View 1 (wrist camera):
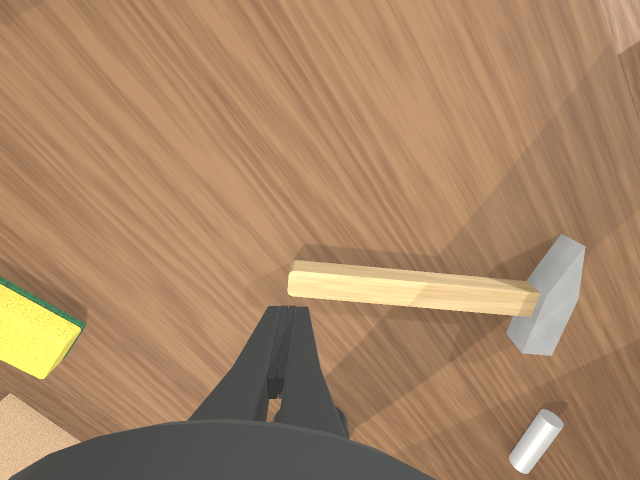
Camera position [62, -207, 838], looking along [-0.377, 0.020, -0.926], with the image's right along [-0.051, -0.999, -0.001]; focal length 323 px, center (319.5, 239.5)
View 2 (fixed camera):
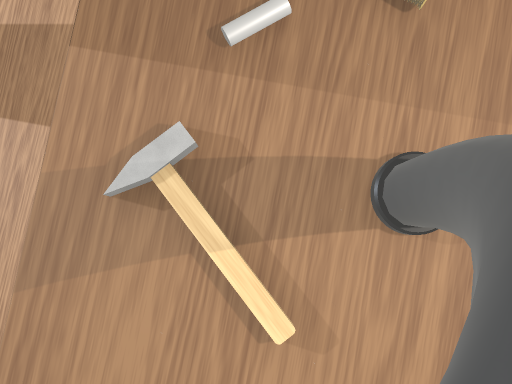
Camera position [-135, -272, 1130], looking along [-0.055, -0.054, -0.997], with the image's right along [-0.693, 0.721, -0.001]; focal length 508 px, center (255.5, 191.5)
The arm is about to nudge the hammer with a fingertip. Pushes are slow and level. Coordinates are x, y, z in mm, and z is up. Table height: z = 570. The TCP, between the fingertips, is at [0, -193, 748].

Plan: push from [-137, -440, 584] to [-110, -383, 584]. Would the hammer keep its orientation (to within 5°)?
Yes
